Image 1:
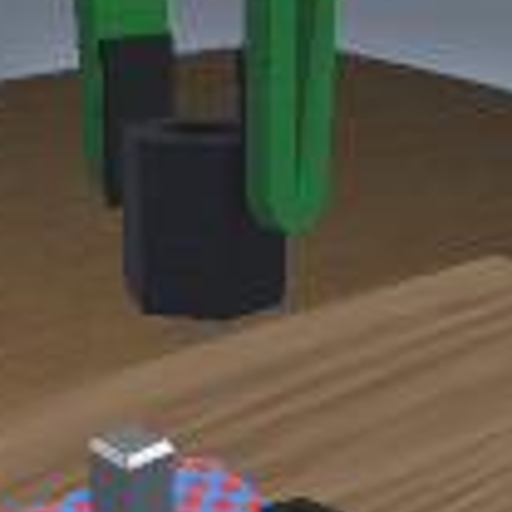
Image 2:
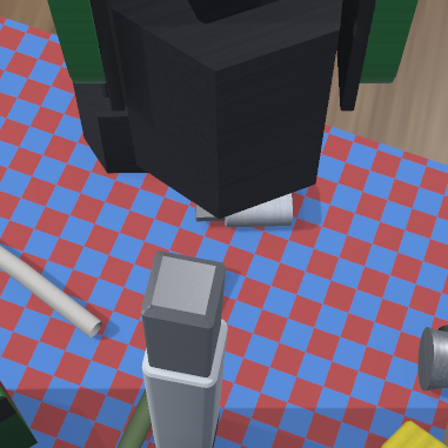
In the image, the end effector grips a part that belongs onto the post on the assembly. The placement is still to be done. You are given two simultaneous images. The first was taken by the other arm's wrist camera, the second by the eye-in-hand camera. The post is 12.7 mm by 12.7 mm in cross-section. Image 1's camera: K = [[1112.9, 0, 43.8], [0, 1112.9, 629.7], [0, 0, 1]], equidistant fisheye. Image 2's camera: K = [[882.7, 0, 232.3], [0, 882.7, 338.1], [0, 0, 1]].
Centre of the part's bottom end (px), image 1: [202, 296]
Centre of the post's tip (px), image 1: [131, 439]
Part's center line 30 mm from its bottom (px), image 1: [202, 136]
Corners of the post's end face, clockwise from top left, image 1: [92, 437], [135, 421], [170, 441], [126, 458]
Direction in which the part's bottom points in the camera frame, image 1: [0.05, 0.82, 0.57]
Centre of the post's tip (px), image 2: [183, 285]
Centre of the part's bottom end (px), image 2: [232, 133]
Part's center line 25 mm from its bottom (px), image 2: [232, 9]
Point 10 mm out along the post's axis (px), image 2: [183, 260]
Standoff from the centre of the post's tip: 27 mm
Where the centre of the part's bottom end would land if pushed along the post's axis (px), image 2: [225, 219]
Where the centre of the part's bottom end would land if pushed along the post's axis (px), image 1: [201, 426]
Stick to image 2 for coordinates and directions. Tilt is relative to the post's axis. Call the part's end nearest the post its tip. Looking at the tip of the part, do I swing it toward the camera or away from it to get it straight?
Away
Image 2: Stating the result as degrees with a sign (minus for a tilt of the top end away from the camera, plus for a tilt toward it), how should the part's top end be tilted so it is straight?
+3°
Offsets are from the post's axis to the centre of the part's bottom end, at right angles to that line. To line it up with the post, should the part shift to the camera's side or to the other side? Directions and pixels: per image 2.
the camera's side
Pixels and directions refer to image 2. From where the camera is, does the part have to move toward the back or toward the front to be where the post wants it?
front
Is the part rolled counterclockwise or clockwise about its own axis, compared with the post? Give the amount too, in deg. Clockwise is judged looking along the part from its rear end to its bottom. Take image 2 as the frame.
Counterclockwise, 34°
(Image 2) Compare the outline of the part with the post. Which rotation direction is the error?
Counterclockwise
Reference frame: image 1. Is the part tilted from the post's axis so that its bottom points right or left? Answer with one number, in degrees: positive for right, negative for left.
0
